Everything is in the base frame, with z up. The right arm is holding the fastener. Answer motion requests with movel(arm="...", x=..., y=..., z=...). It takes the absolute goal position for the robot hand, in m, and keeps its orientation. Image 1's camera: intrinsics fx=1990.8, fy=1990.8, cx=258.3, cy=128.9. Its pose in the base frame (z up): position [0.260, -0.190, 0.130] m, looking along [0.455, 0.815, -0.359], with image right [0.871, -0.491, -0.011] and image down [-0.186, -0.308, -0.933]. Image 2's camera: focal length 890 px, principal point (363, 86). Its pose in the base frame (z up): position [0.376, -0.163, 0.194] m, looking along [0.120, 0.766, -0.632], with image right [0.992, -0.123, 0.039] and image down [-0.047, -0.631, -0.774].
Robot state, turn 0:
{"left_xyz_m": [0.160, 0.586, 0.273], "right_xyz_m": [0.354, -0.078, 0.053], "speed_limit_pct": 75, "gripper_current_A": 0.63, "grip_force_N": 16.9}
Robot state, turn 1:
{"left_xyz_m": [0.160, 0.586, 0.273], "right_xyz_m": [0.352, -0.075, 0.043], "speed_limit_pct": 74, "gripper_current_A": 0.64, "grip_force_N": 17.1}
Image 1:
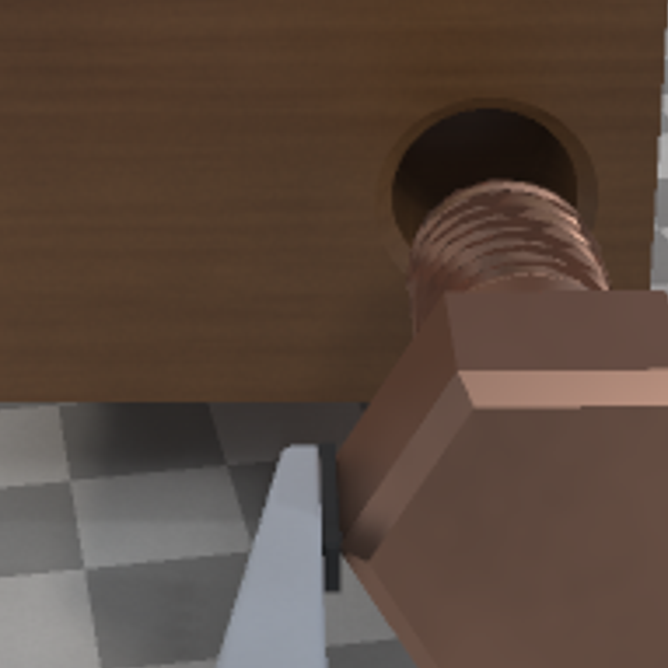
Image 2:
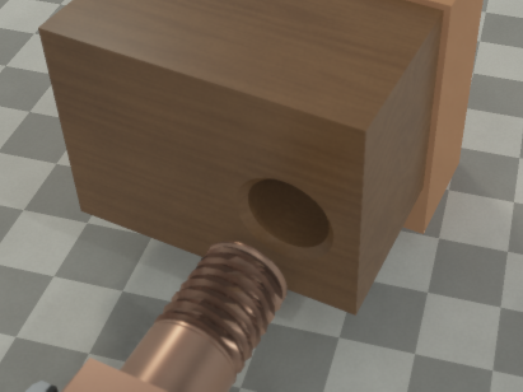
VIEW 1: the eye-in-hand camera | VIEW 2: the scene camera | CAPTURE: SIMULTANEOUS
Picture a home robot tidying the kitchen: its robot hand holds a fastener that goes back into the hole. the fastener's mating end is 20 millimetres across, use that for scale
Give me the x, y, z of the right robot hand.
[0.352, -0.075, 0.043]

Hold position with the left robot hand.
movel(arm="left", x=0.160, y=0.586, z=0.273)

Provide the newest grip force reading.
17.1 N

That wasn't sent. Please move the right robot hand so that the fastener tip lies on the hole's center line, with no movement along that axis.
movel(arm="right", x=0.352, y=-0.075, z=0.043)
